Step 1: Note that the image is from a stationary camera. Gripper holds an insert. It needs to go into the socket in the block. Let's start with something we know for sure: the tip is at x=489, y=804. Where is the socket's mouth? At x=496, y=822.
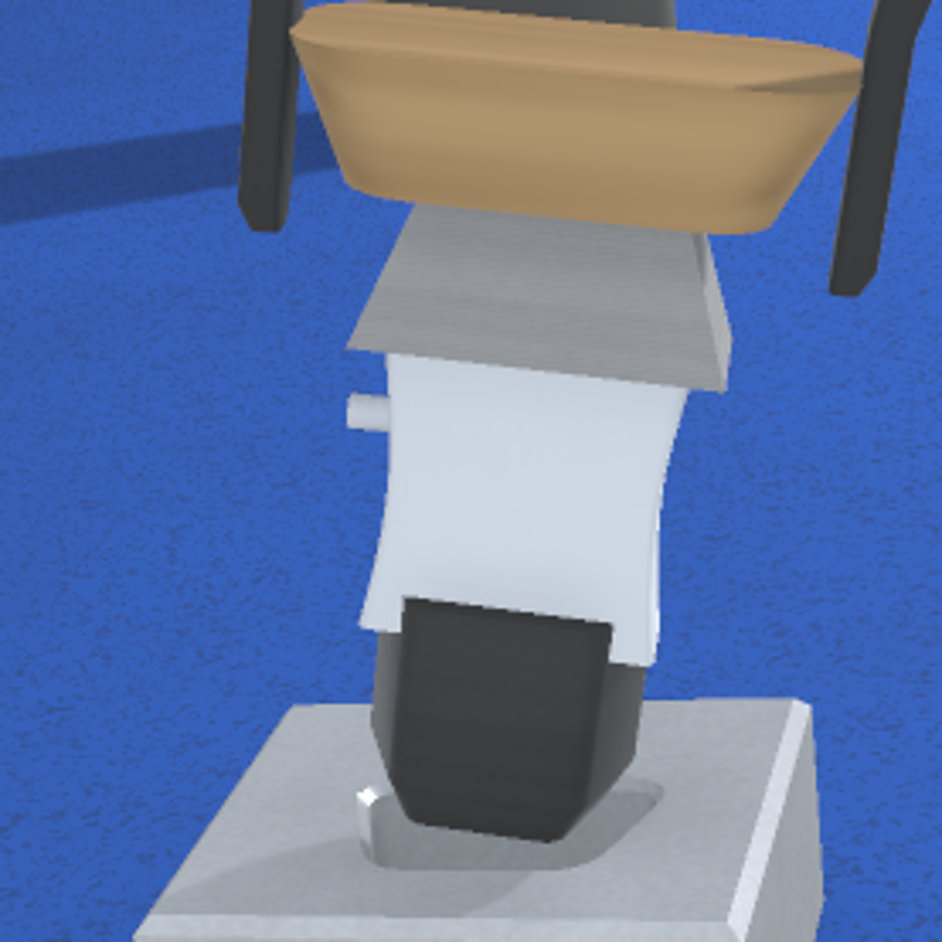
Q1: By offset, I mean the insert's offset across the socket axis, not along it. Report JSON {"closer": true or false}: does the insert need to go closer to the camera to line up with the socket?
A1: {"closer": false}
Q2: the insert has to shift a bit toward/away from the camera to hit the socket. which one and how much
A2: away, 2.1 mm
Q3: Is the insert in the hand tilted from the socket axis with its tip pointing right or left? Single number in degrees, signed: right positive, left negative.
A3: -12
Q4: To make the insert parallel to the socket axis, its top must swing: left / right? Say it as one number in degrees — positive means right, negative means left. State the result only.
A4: -12
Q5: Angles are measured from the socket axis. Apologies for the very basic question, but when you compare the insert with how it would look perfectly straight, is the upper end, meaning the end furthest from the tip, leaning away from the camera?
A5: No
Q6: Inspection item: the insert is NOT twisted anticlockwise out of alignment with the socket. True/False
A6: False
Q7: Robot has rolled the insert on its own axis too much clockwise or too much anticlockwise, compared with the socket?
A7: anticlockwise
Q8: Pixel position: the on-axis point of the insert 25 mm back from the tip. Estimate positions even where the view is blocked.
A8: x=523, y=506
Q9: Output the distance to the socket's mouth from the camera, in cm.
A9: 22.5 cm
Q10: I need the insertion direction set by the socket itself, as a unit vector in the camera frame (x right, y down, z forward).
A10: [0.15, 0.91, 0.38]
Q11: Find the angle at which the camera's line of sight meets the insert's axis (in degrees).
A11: 64
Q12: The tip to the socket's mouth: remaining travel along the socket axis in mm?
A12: 2.5 mm
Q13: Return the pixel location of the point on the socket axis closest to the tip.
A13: x=492, y=793
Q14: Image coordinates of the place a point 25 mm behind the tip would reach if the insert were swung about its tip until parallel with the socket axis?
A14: x=455, y=504
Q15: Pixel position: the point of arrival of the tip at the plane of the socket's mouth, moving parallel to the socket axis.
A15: x=493, y=833
